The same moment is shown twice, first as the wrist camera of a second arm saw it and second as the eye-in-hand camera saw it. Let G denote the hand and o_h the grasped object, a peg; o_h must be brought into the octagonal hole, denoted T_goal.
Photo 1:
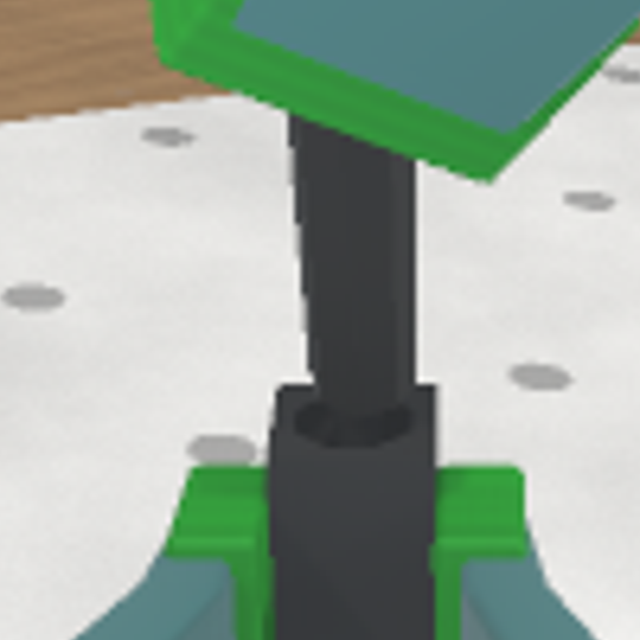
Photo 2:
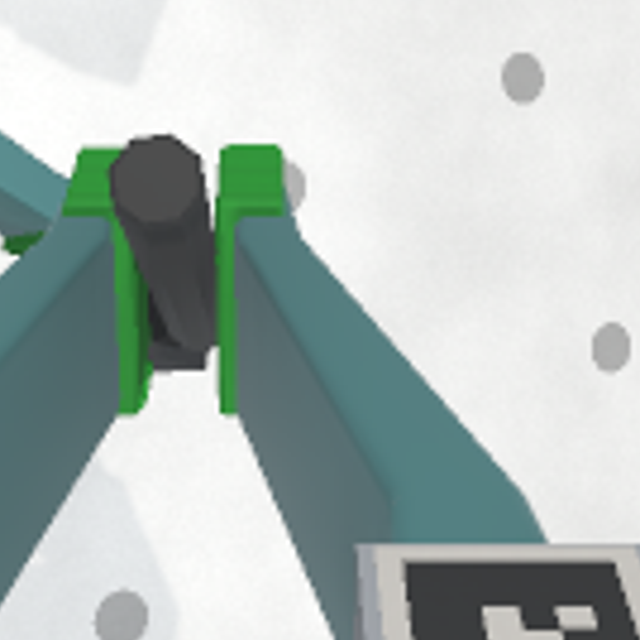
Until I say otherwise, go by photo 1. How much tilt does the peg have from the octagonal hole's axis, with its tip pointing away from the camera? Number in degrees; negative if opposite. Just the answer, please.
28

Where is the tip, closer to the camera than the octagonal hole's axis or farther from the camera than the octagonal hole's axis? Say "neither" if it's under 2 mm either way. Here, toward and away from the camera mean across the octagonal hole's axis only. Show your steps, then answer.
Photo 1: tip at (363, 377), octagonal hole at (353, 420)
Photo 2: tip at (199, 321), octagonal hole at (172, 311)
Let g be the gap along the axis, d the offset away from photo 1's camera, and s the offset to the right in photo 1
s ≈ 0.8 mm
In photo 1 it looks 3.0 mm out along the axis: 0.89 g + 0.45 d = 3.0
In photo 2 it looks 3.1 mm out along the axis: 0.41 g + 0.87 d - 0.28 s = 3.1
Solving: g = 1.9 mm, d = 2.9 mm
Final answer: Farther
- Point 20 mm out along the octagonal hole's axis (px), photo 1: (344, 150)
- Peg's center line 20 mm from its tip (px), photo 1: (354, 191)
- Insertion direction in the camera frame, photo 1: [0.00, 0.84, 0.54]
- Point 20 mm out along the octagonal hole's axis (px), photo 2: (245, 301)
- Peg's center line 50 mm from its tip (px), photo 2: (175, 244)
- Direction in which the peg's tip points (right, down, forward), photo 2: [0.02, 0.18, 0.98]
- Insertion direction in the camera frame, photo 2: [-0.45, 0.09, 0.89]
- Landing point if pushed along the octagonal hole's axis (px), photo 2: (192, 322)
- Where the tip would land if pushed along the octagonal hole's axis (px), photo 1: (364, 402)

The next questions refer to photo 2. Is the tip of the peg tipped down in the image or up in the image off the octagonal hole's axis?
Down

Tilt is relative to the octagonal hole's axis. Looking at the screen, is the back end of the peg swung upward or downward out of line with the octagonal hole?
upward
